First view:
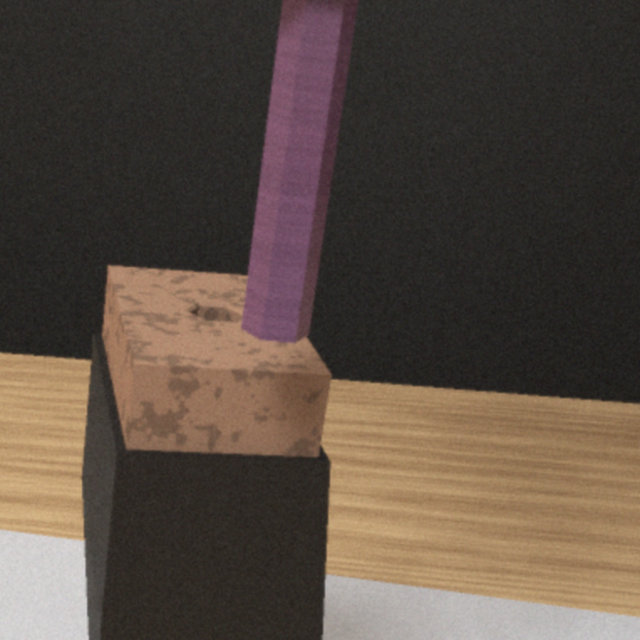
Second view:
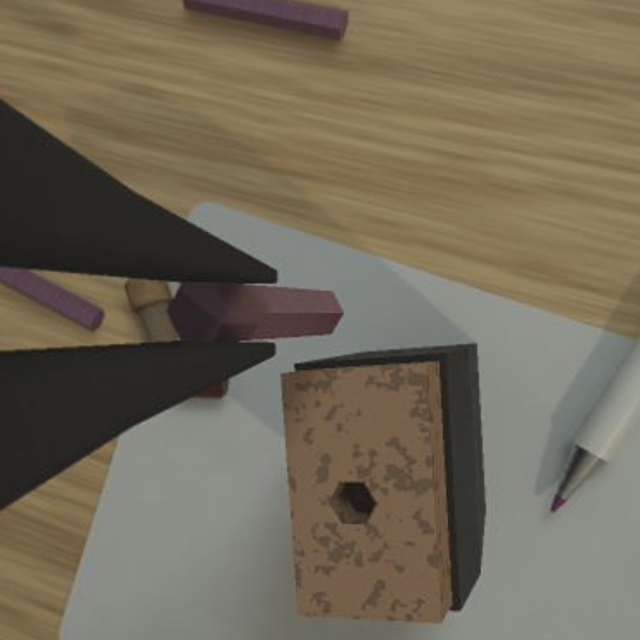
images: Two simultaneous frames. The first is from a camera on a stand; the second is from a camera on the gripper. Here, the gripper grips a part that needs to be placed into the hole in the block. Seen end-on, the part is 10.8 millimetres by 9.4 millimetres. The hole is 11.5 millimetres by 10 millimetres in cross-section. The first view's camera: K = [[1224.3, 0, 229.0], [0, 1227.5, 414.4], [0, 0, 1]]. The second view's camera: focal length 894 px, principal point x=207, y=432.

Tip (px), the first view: x=274, y=332
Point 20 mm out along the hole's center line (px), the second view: x=326, y=521
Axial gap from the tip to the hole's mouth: 12 mm
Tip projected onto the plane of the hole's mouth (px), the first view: x=265, y=399
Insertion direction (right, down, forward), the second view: [0.41, -0.11, 0.90]
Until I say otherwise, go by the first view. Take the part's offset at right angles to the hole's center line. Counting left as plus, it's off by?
-10 mm
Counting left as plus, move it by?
10 mm
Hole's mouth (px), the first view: x=217, y=312
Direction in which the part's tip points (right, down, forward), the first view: [-0.12, 0.92, 0.37]
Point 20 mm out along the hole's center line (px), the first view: x=229, y=211
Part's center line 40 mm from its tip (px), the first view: x=310, y=73
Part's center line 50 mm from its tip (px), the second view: x=231, y=312
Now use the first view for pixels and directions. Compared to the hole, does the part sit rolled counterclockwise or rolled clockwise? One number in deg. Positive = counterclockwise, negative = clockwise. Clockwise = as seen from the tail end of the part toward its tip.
-6
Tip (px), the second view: x=320, y=312
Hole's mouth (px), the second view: x=351, y=504
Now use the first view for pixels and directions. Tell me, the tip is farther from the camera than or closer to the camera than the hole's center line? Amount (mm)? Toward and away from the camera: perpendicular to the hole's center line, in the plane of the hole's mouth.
Closer, 44 mm
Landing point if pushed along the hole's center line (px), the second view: x=335, y=313
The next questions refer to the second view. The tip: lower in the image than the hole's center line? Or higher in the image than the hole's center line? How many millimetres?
Higher, 43 mm
